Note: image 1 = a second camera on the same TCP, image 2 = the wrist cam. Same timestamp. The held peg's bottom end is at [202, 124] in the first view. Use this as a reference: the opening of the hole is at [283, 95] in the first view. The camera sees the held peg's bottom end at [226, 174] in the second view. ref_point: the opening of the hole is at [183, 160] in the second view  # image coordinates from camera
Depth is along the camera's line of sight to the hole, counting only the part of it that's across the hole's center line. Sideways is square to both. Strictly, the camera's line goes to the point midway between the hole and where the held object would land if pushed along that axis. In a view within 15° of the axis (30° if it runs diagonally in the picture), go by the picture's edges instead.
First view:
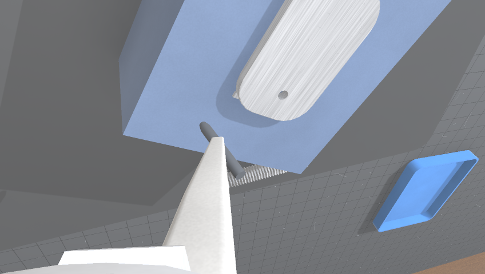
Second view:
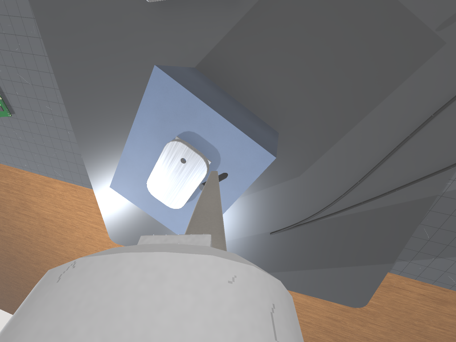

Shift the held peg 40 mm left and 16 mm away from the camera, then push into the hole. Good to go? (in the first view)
Not yet. That move goes the wrong way. Swing the held peg's back end 12° left and 13° toward the camera, pivoting on its tip. Move the held peg 40 mm right and 16 mm away from the camera. Then push it straight in.
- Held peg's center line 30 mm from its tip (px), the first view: [238, 172]
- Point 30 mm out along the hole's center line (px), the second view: [165, 176]
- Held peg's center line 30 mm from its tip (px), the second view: [203, 186]
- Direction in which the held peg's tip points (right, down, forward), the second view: [0.51, -0.25, 0.83]
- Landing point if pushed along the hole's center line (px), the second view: [229, 168]
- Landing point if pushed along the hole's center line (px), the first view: [197, 109]
